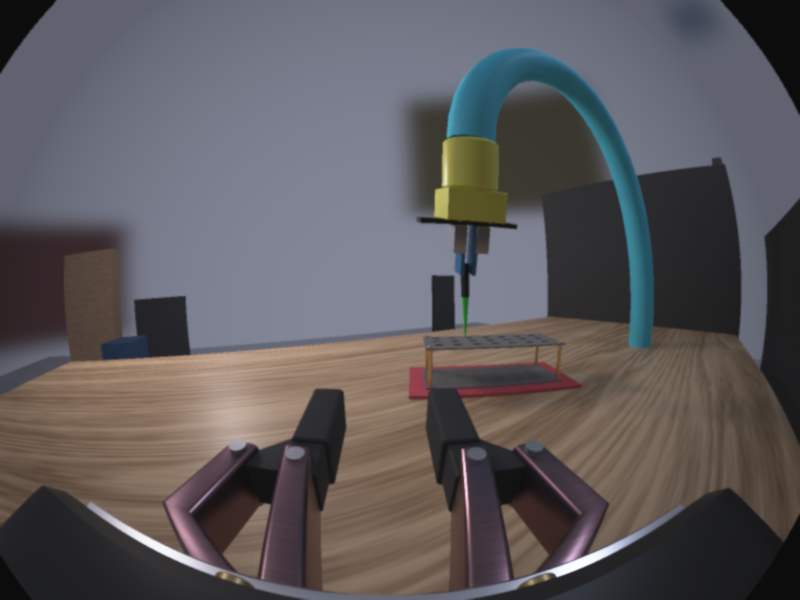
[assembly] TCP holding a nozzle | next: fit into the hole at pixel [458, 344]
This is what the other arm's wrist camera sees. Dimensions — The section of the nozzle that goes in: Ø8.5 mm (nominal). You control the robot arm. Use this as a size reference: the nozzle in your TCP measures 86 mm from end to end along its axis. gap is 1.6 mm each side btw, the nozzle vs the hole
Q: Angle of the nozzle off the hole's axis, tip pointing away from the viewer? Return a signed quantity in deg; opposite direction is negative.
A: -1.5

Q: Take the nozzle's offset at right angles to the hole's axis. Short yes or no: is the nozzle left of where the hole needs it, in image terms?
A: No

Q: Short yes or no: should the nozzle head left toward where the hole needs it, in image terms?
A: Yes

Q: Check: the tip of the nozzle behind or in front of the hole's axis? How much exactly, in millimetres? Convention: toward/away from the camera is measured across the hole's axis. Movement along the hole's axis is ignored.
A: Can't tell exactly from this view: probably between 10 mm in front and 15 mm behind. I'd look again from closer, or from another side.

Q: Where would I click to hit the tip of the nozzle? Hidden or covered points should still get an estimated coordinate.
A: [465, 337]

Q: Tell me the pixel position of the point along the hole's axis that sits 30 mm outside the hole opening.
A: [458, 319]

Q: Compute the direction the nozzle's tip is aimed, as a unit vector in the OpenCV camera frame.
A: [0.02, 1.00, 0.06]

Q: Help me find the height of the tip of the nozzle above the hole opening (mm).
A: 9 mm

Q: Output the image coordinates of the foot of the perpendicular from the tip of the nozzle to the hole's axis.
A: [458, 337]

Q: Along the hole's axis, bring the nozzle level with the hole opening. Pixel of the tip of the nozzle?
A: [465, 344]
